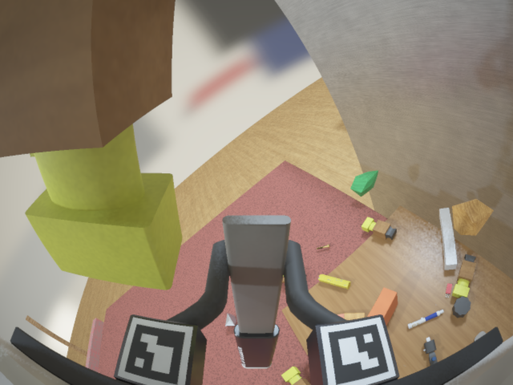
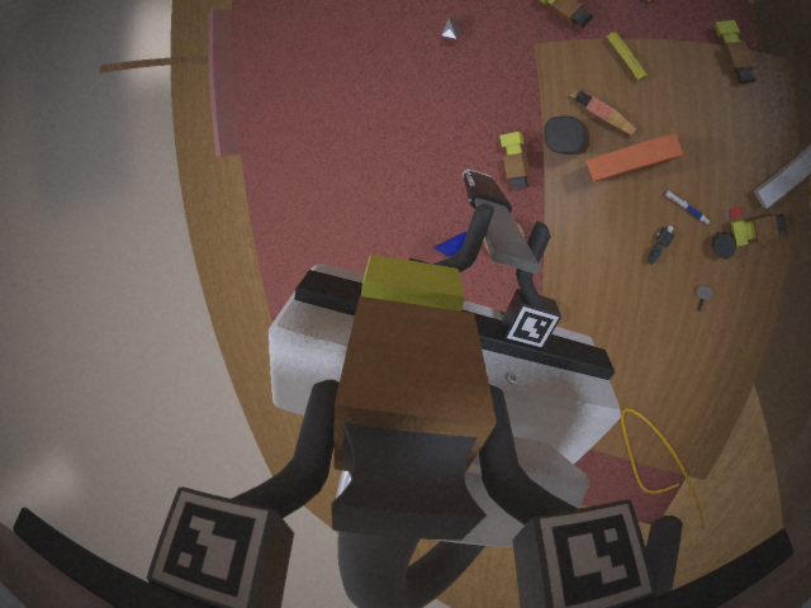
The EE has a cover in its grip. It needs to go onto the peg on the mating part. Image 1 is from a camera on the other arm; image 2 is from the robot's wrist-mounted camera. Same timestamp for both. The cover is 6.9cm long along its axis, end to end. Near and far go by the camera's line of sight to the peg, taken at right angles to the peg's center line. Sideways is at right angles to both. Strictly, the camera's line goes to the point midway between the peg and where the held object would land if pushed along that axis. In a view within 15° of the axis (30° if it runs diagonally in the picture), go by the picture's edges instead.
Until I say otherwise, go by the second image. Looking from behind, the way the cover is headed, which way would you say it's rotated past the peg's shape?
Counterclockwise.
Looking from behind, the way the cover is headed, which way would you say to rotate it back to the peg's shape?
Clockwise.
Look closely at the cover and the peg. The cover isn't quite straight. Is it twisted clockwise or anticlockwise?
anticlockwise
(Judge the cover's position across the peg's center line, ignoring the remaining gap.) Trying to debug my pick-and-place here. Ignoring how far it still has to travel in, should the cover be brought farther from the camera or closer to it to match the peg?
Closer
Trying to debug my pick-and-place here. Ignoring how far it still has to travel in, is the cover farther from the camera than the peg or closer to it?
Farther
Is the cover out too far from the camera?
Yes
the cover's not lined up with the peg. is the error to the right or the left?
to the left
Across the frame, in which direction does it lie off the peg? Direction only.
left
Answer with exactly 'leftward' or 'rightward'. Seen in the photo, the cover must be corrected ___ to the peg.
rightward
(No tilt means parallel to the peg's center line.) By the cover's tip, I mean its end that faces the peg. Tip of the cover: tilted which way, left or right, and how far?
4° to the left
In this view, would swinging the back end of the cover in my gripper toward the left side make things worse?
No
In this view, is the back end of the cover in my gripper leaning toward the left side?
No
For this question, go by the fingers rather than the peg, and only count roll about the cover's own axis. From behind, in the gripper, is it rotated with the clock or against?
with
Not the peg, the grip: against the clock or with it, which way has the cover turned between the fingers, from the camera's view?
with
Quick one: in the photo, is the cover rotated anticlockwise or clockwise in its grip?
It's rotated clockwise in its grip.
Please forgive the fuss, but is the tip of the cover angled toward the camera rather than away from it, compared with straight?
Yes
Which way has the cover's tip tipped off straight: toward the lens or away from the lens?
Toward the lens, by 4°.
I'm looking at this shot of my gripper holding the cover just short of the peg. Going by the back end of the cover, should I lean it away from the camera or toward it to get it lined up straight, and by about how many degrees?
Toward the camera, 4°
